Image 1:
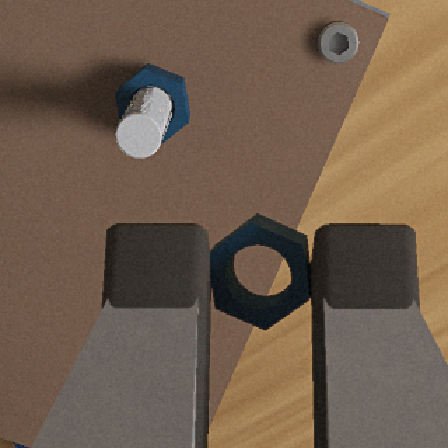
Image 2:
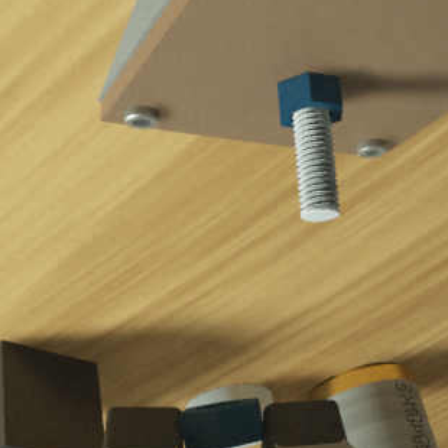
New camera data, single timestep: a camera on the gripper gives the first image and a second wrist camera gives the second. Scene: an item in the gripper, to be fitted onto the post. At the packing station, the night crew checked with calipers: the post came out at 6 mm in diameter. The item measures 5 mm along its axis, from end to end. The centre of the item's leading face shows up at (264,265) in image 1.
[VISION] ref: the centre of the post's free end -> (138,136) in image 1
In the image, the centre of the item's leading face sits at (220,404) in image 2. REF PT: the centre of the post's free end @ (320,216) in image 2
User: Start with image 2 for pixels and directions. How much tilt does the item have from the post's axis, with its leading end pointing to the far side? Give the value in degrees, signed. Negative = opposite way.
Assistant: -8
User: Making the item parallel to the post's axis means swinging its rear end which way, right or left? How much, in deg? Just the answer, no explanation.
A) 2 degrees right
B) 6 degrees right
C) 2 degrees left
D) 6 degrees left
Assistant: D
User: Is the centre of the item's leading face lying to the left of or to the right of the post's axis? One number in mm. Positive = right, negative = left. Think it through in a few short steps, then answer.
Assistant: Leading end at (220,404), post at (320,216)
Gap along the axis ≈ 27.0 mm
Pushed straight on, it lands at (213,206)
Its miss has a component of 106.5 px left
Scale that way ≈ 7.12 px/mm
Offset = 106.5 / 7.12 = 15.0 mm
=> -15.0
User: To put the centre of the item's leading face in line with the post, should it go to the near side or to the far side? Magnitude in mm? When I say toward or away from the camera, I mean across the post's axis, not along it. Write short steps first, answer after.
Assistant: Image 2: leading end at (220,404), post at (320,216)
Image 1: leading end at (264,265), post at (138,136)
Let g be the gap along the axis, d the offset away from image 2's camera, and s the offset to the right in image 2
s ≈ -15.0 mm
In image 2 it looks 23.2 mm out along the axis: 0.96 g + 0.28 d + 0.02 s = 23.2
In image 1 it looks 6.1 mm out along the axis: 0.27 g - 0.8 d + 0.54 s = 6.1
Solving: g = 27.0 mm, d = -8.6 mm
=> 8.6 mm to the far side
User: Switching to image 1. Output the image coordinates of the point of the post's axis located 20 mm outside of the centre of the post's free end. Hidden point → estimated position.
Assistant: (116,182)
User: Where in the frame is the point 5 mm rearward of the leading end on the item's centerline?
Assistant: (258,277)
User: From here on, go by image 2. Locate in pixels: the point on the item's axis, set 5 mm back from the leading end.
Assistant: (226,442)
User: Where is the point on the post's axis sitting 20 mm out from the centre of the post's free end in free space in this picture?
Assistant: (331,351)
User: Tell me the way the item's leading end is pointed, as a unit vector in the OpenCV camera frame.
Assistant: [-0.15, -0.91, 0.39]
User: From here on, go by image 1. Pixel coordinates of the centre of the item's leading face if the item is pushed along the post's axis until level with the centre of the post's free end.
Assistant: (264,188)
